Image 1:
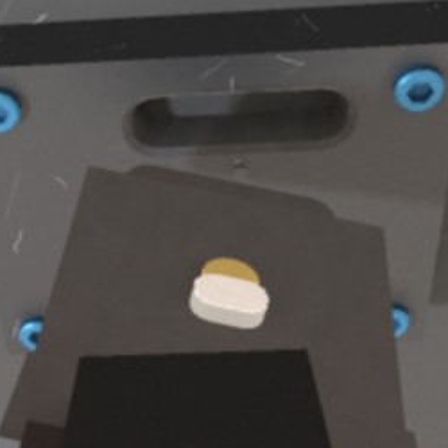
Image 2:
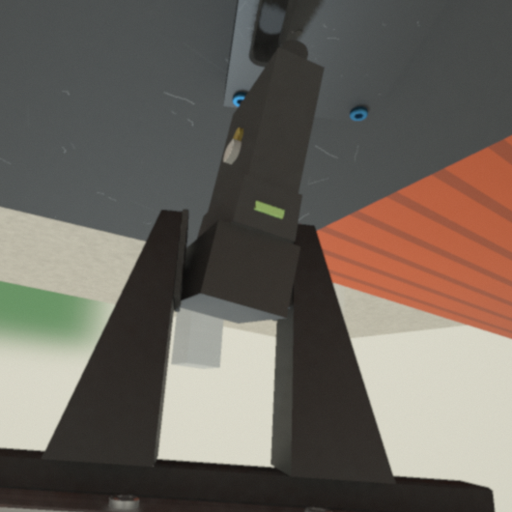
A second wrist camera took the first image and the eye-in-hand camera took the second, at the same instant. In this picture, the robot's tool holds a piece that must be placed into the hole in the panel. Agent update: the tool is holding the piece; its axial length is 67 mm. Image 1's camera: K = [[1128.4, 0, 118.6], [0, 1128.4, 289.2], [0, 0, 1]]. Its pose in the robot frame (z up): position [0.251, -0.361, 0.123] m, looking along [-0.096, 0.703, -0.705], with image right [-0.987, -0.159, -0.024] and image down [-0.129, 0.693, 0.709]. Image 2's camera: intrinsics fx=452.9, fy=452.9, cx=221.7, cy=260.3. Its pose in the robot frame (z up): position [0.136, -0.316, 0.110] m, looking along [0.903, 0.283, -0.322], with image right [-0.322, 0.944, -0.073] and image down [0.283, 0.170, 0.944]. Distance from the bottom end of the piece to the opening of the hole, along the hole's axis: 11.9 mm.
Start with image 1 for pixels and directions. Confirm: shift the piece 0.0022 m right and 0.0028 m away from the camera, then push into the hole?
No. That move goes the wrong way. Tilt the piece's rear end 5° right and 9° away from the camera, pivoting on its tip. Turn it 13° counterclockwise, as seen from its rear end. Shift the piece 0.0022 m right and 0.0028 m towards the camera. Then push it straight in.

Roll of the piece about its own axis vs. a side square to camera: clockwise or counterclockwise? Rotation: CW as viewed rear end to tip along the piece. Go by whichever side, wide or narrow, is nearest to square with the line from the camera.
Clockwise

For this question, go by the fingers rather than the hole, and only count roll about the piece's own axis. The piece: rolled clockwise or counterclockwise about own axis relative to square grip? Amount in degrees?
Clockwise, 13°
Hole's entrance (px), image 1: (239, 123)
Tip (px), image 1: (227, 205)
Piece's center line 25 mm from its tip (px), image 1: (214, 339)
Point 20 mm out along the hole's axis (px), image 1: (248, 232)
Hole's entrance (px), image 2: (271, 28)
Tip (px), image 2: (278, 70)
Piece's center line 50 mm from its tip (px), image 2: (238, 243)
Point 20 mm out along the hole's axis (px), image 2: (268, 88)
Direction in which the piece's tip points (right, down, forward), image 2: [0.23, -0.94, 0.24]
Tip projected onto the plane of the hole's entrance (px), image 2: (280, 36)
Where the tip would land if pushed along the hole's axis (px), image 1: (223, 142)

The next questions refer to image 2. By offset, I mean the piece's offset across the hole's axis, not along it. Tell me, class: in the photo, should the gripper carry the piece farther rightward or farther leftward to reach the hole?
It should carry it farther leftward.

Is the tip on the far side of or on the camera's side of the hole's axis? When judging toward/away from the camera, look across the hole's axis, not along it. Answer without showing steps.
Far side

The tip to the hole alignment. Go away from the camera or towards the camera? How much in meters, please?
Towards, 0.0025 m
